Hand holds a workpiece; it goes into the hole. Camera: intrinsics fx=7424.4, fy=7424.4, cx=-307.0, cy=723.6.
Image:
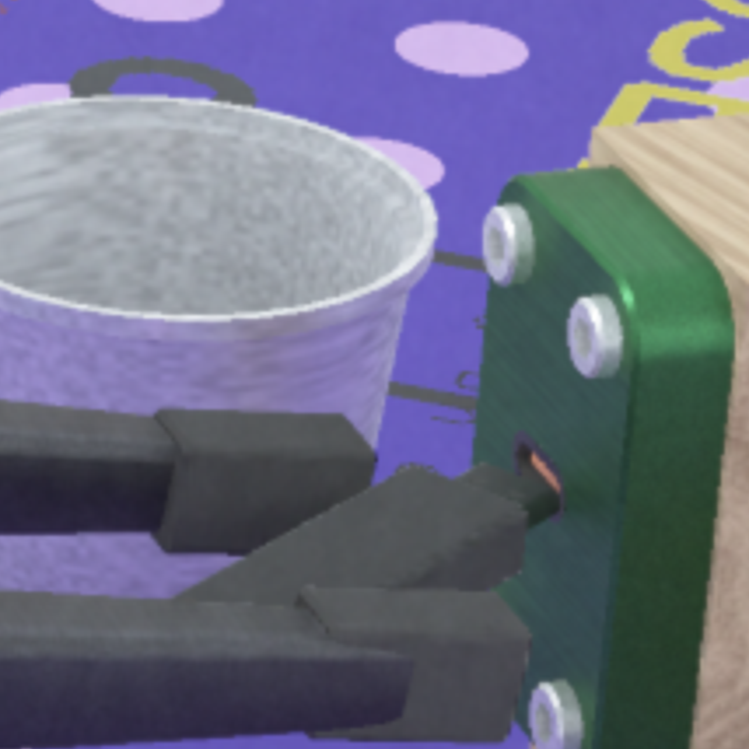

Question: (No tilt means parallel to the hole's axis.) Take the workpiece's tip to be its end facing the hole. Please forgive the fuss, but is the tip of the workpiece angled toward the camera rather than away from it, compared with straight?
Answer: No

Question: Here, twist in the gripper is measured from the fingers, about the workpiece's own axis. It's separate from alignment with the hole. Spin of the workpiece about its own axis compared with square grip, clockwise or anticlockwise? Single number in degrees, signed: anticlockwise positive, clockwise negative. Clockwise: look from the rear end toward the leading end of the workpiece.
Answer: 0

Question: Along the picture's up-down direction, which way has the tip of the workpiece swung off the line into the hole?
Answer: Upward

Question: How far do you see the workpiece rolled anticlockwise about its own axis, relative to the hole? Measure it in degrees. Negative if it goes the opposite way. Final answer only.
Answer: 0

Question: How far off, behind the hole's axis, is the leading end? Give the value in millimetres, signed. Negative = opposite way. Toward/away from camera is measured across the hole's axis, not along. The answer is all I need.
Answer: -1

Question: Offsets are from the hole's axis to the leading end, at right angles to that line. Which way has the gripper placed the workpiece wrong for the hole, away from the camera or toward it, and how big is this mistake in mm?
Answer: Toward the camera, 1 mm.

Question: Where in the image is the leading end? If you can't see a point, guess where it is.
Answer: (518, 488)

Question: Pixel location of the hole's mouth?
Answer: (538, 476)

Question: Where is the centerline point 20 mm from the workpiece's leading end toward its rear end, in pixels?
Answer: (369, 573)

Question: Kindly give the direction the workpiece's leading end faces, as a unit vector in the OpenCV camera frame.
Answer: [0.65, -0.34, 0.68]

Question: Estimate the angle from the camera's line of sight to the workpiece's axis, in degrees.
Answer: 41 degrees

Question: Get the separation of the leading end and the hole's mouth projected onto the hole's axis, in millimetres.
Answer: 2 mm

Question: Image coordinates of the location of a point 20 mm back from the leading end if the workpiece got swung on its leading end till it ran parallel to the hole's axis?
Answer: (279, 513)

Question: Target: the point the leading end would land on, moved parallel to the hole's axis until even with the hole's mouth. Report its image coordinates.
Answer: (545, 485)
